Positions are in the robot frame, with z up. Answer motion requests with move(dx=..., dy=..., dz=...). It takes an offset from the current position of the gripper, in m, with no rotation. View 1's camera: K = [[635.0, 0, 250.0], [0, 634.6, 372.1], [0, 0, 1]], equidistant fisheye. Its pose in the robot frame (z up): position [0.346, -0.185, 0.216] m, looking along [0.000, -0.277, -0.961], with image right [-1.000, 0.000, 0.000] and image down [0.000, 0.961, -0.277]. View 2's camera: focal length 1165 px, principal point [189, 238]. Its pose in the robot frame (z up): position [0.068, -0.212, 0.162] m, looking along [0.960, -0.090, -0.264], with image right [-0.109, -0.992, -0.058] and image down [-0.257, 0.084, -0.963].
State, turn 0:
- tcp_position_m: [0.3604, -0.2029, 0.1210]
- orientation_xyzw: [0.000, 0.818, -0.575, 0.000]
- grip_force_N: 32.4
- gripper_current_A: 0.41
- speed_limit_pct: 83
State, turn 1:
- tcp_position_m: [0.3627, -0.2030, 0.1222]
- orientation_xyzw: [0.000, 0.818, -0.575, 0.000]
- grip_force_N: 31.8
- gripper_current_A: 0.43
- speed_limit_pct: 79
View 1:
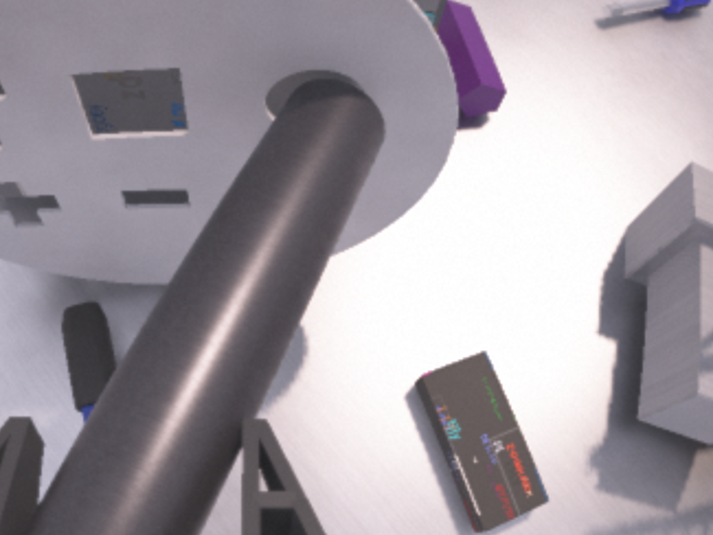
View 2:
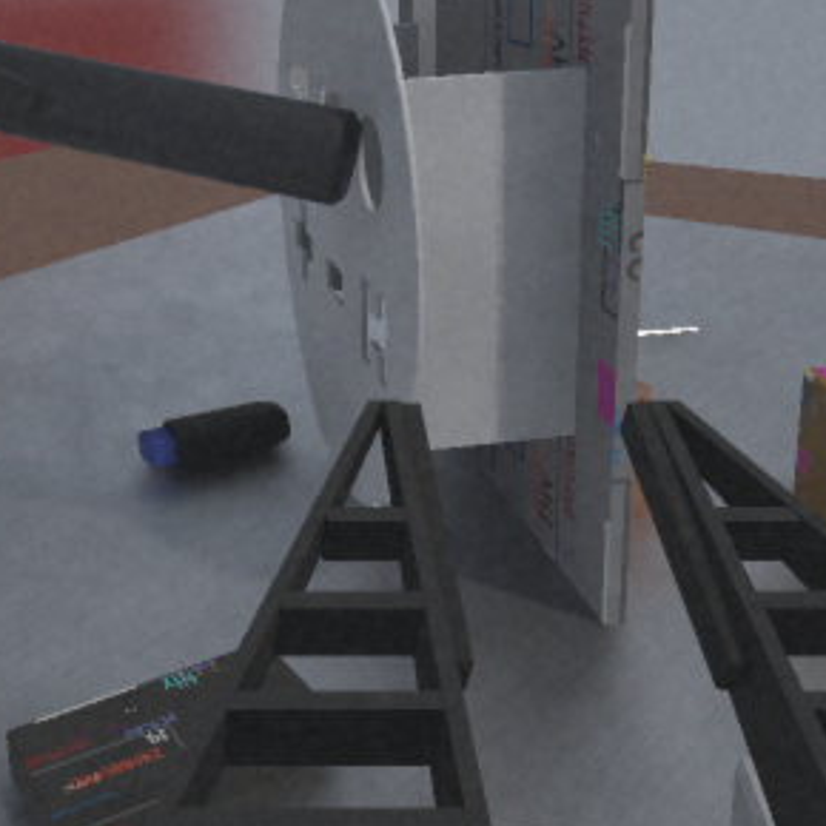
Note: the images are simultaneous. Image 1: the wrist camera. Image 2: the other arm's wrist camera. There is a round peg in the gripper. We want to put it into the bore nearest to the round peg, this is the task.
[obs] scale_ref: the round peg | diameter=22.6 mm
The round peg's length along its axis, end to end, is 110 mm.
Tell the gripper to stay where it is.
move(dx=0.0000, dy=0.0000, dz=0.0000)
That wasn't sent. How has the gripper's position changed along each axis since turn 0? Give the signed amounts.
[0.0023, -0.0001, 0.0012]
